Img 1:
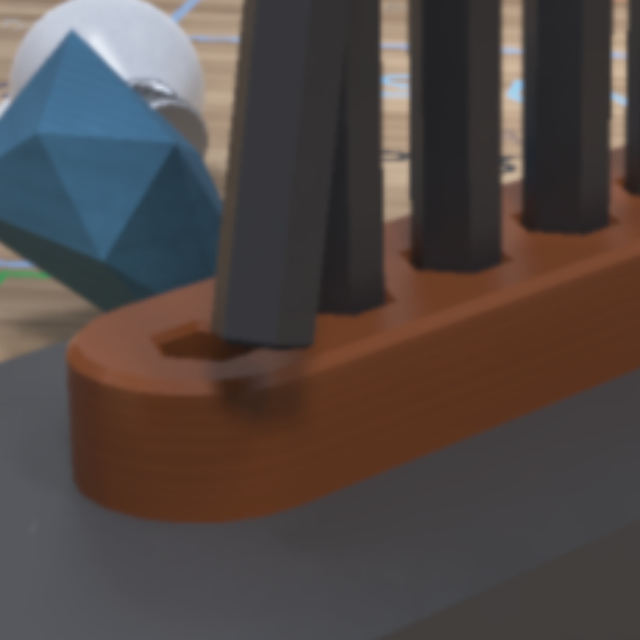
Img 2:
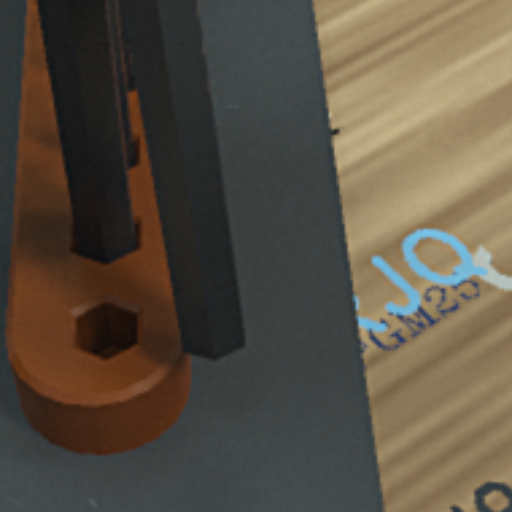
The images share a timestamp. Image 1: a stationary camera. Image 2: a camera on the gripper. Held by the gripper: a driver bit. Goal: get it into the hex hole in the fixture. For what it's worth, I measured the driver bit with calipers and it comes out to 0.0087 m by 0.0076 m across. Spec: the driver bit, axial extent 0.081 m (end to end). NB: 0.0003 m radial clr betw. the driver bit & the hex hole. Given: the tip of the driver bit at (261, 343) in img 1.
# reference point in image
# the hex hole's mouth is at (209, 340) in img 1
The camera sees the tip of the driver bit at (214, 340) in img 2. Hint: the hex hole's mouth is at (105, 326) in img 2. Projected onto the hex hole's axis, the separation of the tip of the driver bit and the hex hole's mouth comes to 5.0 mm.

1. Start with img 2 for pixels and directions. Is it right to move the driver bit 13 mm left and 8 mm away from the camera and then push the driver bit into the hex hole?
No. Tilt the driver bit's tail end 4° right and 15° towards the camera, pivoting on its leading end. Then make that move, and slide it straight in.
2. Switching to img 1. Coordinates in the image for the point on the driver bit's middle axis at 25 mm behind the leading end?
(292, 33)
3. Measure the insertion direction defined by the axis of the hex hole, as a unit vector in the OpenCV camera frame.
[0.00, 0.93, 0.38]
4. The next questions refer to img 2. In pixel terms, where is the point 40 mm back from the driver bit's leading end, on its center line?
(167, 48)
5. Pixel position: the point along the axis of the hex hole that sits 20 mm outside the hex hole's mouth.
(89, 223)
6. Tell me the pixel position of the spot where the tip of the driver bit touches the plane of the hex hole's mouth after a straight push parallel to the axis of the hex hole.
(215, 364)
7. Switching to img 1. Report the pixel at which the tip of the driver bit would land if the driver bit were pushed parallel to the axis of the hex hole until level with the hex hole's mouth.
(262, 400)
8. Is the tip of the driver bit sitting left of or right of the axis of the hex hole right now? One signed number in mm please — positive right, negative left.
4
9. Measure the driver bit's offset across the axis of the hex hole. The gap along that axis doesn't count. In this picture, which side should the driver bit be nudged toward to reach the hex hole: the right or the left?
It should be nudged toward the left.
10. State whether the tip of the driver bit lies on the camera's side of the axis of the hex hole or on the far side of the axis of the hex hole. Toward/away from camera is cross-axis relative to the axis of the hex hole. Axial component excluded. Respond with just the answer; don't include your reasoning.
camera's side
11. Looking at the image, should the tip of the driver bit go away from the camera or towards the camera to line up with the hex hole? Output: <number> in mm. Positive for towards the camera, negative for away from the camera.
-15
